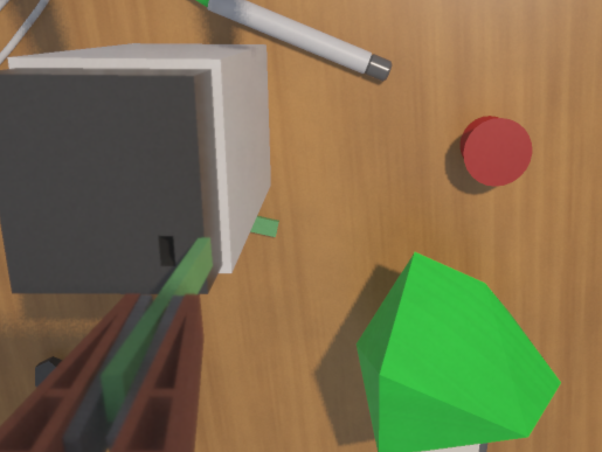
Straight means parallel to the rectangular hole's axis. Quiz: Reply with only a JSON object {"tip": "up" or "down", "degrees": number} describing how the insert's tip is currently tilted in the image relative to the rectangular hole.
{"tip": "down", "degrees": 3}
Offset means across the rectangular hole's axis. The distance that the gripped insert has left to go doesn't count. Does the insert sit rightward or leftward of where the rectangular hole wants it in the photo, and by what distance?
Rightward, 10 mm
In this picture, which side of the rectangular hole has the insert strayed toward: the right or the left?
It has strayed toward the right.
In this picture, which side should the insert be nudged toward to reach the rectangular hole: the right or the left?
It should be nudged toward the left.
